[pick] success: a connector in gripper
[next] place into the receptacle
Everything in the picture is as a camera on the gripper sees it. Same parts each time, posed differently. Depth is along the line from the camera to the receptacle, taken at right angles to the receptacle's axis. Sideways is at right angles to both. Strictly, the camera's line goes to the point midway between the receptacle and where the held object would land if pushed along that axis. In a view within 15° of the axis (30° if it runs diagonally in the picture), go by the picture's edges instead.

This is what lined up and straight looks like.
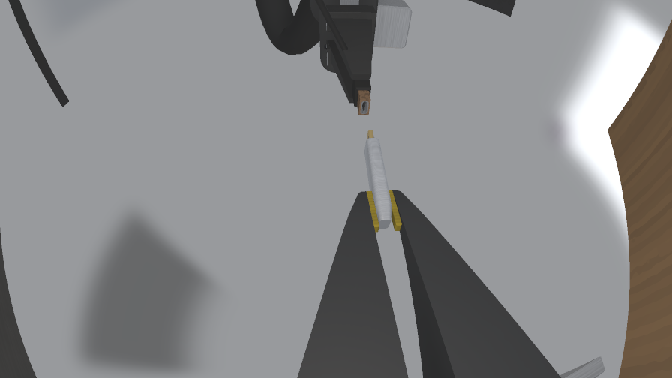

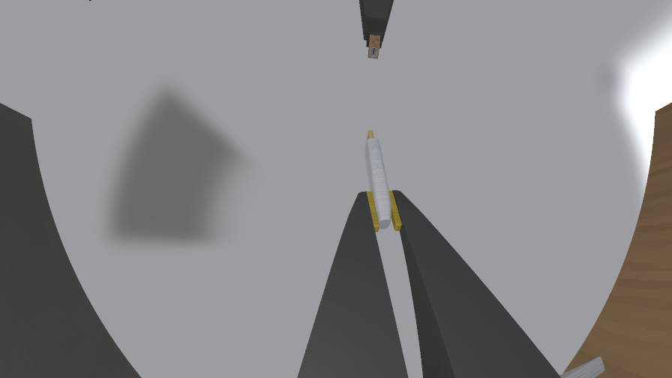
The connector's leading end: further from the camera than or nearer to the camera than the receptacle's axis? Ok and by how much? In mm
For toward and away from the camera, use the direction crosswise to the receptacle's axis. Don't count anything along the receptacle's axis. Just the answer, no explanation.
6 mm further
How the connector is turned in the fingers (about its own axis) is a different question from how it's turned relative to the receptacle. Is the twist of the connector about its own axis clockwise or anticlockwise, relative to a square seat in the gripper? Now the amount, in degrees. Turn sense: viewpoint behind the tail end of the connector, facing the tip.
0°
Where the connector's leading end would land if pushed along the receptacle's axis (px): [376, 58]
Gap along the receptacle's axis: 46 mm

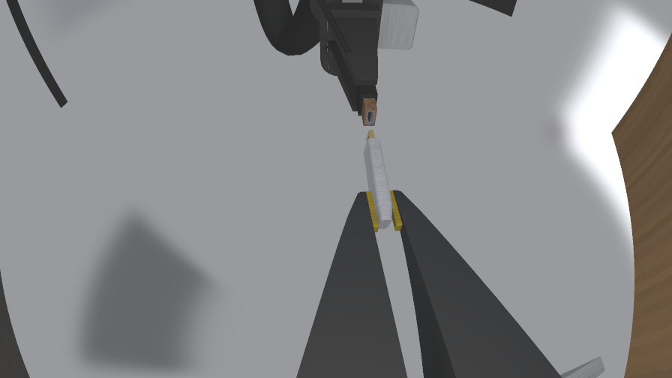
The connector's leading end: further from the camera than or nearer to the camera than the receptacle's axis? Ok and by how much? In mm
8 mm further
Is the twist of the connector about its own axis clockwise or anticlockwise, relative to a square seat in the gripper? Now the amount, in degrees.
6° clockwise
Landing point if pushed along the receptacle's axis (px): [368, 128]
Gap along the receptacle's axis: 5 mm

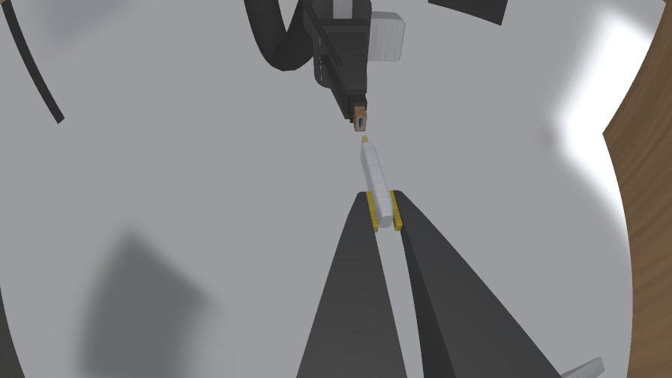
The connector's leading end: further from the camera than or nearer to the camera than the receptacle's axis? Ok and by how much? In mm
1 mm further
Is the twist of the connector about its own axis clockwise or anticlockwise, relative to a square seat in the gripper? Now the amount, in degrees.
0°
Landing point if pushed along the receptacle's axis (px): [360, 125]
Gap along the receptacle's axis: 12 mm

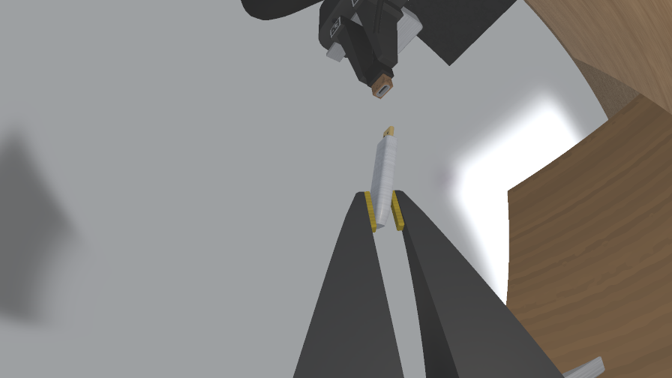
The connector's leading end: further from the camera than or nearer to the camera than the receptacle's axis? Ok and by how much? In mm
1 mm nearer
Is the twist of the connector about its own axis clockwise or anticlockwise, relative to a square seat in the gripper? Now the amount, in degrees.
17° clockwise
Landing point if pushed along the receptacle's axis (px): [380, 90]
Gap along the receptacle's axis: 30 mm

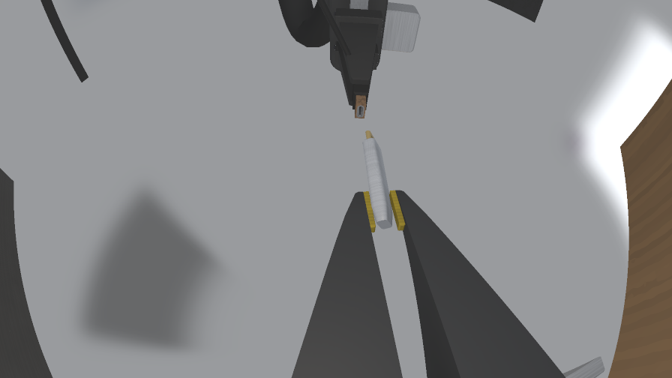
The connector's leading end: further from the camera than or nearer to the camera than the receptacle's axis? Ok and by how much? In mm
9 mm nearer
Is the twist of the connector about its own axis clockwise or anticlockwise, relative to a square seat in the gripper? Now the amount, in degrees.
27° anticlockwise
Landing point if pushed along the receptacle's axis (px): [368, 99]
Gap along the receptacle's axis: 27 mm

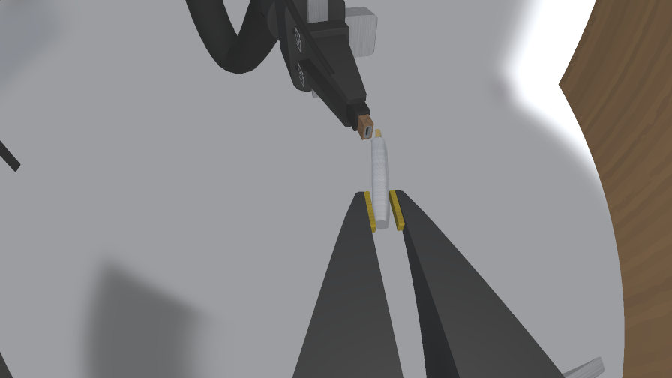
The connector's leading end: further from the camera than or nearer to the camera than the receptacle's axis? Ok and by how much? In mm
9 mm nearer
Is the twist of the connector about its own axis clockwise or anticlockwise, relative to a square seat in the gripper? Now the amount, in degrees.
18° anticlockwise
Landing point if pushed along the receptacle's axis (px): [369, 119]
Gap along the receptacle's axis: 11 mm
